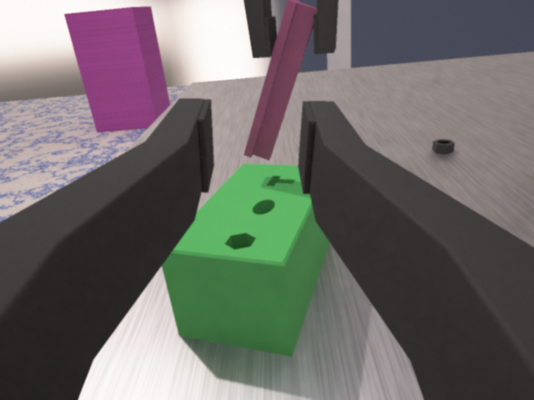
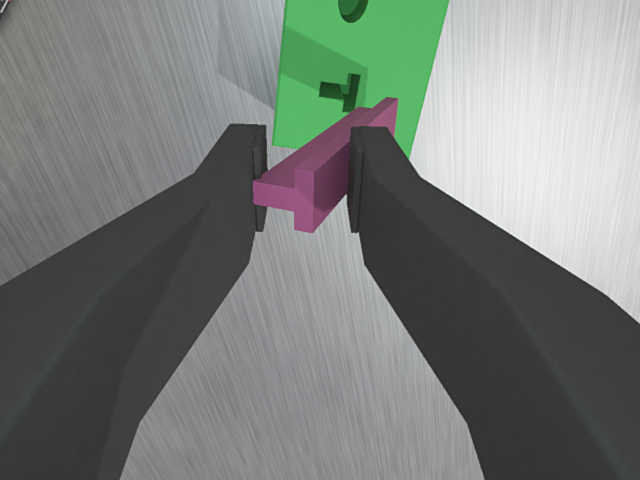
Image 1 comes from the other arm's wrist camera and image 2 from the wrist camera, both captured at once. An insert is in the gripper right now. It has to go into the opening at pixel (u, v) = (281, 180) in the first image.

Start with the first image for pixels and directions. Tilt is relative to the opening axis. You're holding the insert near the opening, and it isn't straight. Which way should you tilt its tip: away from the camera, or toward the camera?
toward

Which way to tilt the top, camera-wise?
Away from the camera.

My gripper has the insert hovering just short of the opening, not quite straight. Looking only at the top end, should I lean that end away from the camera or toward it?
Away from the camera.

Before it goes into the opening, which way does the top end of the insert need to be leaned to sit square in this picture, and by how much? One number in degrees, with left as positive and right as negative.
21°

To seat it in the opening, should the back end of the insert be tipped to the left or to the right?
left

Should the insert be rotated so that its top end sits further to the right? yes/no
no

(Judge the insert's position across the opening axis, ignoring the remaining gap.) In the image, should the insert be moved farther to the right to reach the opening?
Yes

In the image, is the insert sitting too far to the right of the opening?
No

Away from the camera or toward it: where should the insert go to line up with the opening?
Toward it

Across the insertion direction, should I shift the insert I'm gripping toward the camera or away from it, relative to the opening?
I should shift it toward the camera.

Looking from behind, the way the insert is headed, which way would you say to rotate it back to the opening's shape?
Clockwise.

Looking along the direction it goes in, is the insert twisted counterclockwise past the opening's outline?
Yes.
